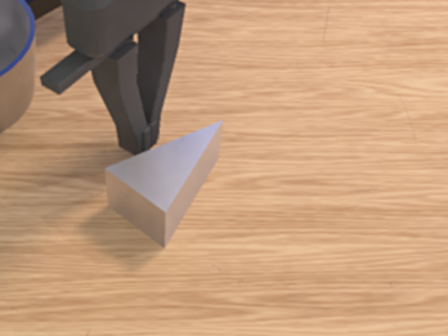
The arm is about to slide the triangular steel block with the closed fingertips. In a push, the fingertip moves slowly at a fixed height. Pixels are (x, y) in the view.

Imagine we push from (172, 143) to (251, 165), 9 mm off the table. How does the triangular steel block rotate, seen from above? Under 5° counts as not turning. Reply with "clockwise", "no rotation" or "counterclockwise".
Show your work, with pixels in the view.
In the view, it goes mostly right.
The center of mass is at (165, 184). Projected to the push's height, it's at (164, 193).
The push's line passes above the center of mass.
Pushing right, above the center of mass, turns it clockwise.
Answer: clockwise
